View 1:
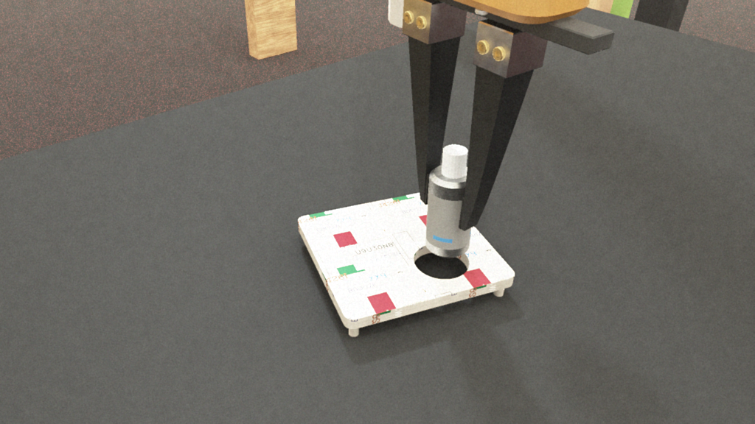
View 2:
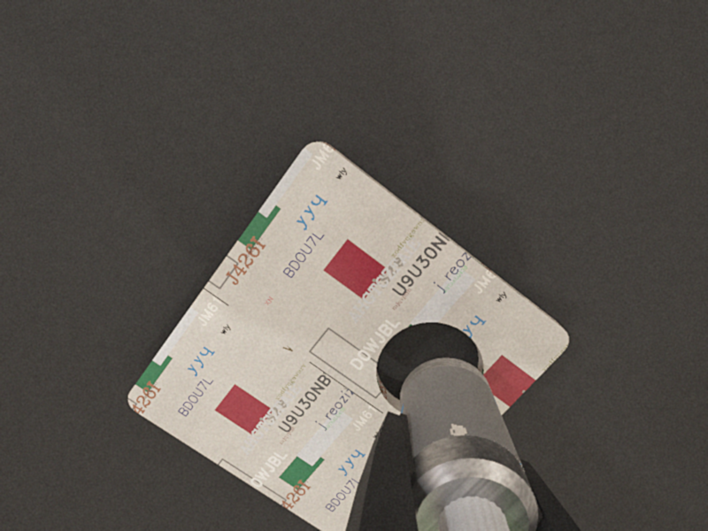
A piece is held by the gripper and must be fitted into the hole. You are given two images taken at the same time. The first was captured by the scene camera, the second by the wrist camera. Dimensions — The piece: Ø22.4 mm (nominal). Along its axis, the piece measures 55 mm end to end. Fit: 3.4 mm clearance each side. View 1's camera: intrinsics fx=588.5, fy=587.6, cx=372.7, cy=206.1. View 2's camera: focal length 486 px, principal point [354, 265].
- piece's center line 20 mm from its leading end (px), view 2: [454, 442]
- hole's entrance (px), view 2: [429, 372]
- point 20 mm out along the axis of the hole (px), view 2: [440, 412]
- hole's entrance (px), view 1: [441, 260]
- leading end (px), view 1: [447, 247]

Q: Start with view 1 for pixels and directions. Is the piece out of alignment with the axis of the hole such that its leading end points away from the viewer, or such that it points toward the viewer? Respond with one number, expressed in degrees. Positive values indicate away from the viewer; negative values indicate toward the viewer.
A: -2

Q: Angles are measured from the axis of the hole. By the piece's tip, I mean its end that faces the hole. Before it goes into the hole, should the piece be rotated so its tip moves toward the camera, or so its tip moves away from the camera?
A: It should be rotated so its tip moves away from the camera.
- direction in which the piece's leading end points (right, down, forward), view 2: [0.08, -0.24, 0.97]
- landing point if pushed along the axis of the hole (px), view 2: [438, 375]
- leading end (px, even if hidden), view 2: [444, 395]

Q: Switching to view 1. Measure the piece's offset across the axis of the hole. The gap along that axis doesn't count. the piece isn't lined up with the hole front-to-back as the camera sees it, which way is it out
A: forward, toward the camera

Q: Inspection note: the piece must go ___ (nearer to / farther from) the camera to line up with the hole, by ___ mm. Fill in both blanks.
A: Farther from, 2 mm

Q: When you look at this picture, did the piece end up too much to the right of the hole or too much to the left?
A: right
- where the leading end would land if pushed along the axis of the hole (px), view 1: [444, 263]
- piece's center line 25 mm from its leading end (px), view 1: [450, 205]
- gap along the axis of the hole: 11 mm

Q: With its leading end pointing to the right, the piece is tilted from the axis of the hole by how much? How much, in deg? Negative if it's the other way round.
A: 2

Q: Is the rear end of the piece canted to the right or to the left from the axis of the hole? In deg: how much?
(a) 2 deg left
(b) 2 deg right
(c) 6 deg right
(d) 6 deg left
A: a

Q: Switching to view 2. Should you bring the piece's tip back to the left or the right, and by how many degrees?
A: The left, 2°

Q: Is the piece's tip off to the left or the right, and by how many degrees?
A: The right, 2°
